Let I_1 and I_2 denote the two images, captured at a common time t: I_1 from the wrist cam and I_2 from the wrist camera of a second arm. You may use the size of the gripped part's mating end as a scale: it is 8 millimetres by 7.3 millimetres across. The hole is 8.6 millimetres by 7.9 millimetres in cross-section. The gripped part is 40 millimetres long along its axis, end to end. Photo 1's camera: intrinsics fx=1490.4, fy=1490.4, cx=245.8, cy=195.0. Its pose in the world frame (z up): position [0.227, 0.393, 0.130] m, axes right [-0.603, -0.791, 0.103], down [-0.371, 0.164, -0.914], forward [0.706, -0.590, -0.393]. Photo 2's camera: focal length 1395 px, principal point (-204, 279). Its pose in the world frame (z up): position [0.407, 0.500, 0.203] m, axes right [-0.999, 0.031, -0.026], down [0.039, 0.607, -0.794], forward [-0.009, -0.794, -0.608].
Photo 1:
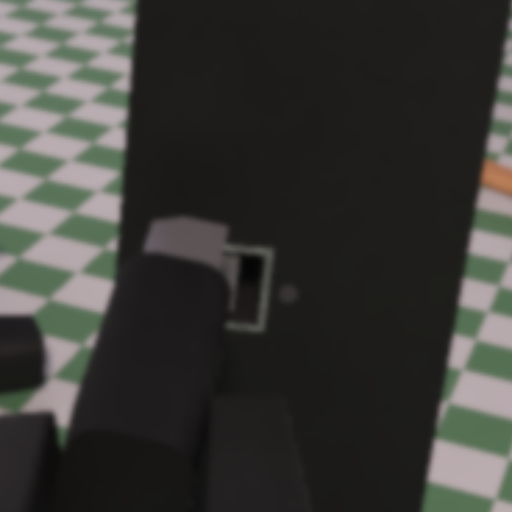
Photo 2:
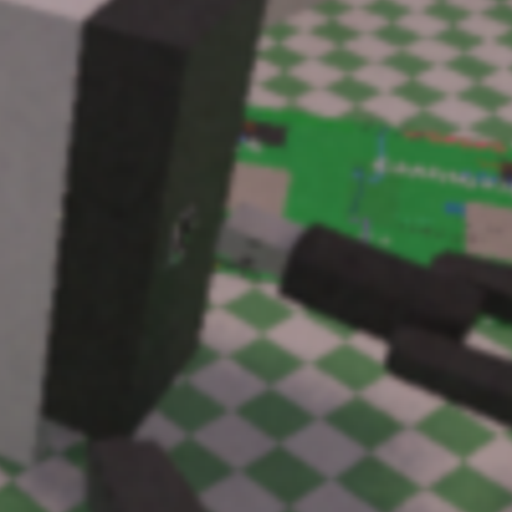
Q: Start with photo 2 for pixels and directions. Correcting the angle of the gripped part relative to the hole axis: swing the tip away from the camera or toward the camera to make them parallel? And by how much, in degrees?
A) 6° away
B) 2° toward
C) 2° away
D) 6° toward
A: B

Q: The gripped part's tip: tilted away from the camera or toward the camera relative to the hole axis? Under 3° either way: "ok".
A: ok

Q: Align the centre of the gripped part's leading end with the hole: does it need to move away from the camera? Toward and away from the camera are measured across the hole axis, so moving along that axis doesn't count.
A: Yes

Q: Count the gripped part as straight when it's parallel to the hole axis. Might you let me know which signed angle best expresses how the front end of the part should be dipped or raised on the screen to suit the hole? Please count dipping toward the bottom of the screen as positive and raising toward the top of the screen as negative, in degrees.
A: +5°

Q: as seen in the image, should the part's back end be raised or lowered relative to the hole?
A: it should be raised.

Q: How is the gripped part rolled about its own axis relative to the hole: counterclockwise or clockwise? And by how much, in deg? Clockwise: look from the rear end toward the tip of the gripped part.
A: Clockwise, 6°
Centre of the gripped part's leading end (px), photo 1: (184, 252)
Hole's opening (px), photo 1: (225, 286)
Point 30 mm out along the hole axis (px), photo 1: (223, 440)
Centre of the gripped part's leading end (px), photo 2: (227, 229)
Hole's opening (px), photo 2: (180, 236)
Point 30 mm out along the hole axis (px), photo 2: (351, 294)
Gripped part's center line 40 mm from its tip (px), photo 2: (468, 331)
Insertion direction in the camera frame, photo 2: [-0.82, -0.33, 0.47]
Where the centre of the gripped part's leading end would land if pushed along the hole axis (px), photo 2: (175, 212)
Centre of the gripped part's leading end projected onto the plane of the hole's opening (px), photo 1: (187, 214)
